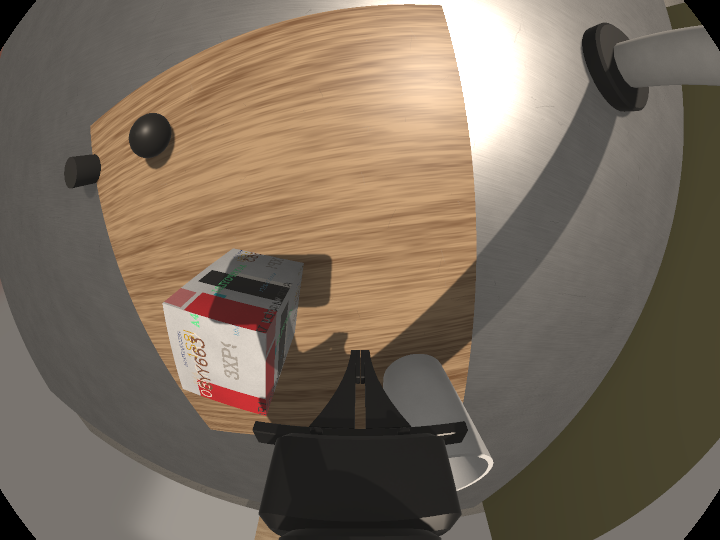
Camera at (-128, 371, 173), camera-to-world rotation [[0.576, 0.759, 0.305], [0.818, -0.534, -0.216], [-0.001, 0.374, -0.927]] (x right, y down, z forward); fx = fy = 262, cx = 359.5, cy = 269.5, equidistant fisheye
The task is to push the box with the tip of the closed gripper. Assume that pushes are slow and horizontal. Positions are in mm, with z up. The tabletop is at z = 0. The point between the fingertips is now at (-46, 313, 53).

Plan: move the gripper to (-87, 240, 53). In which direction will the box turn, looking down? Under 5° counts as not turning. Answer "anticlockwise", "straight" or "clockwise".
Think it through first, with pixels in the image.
The push goes from (360, 352) to (232, 355).
In the image, it goes mostly left.
The center of mass is at (243, 322). Projected to the push's height, it's at (237, 331).
The push's line passes below the center of mass.
Pushing left, below the center of mass, turns it clockwise.
Answer: clockwise

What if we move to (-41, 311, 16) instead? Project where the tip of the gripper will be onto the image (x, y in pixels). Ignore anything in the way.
(361, 325)

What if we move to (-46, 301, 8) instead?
(346, 321)
